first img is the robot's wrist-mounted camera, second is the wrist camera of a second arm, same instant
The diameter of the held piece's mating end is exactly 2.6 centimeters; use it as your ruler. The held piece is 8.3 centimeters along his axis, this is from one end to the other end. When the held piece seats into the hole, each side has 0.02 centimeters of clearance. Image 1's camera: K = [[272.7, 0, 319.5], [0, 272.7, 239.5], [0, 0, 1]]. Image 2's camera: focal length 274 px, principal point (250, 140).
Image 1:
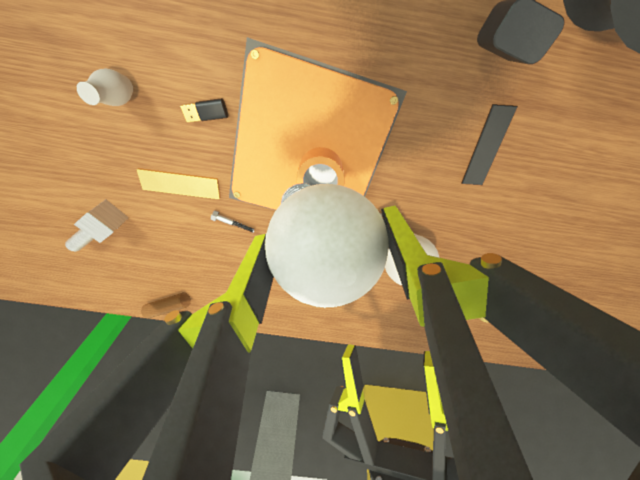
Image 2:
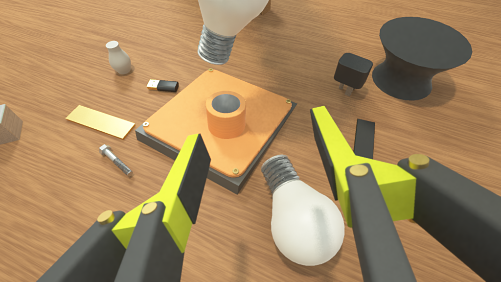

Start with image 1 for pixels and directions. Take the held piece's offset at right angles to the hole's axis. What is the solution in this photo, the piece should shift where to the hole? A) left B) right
B
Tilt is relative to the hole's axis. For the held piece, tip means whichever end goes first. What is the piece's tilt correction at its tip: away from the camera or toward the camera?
The tip needs 8° toward the camera.
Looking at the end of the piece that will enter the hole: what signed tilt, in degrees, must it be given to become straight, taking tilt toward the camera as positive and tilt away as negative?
8°
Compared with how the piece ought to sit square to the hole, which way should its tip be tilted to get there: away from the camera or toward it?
Toward it
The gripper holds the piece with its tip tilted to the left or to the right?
The tip is tilted to the left.
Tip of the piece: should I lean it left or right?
Right.
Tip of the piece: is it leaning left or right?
Left.
